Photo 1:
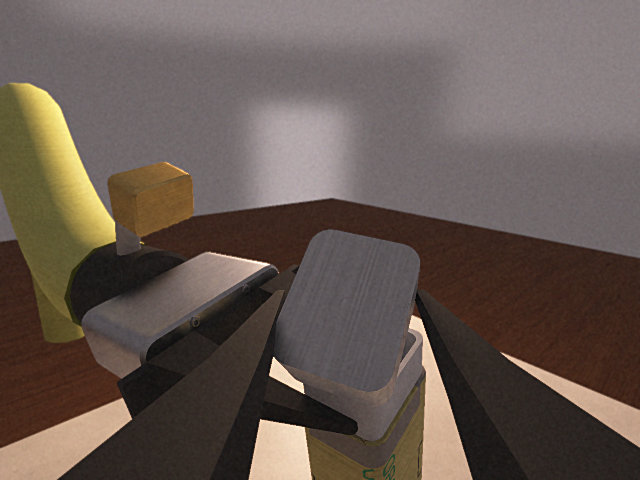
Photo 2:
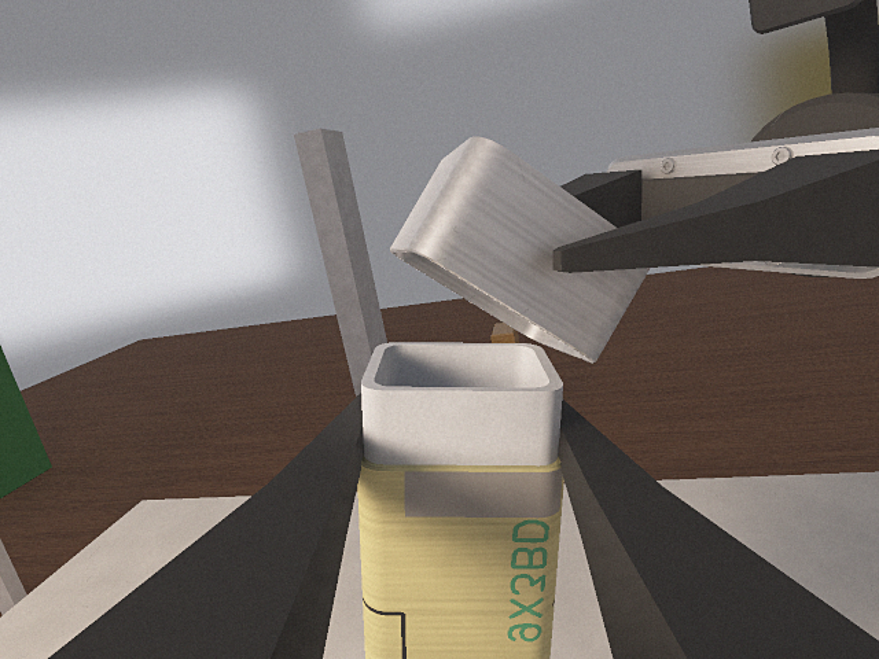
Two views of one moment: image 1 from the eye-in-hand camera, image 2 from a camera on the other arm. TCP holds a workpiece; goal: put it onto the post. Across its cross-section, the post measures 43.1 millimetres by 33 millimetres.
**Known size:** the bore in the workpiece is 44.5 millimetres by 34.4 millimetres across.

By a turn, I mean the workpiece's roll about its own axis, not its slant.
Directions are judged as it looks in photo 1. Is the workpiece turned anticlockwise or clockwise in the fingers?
clockwise
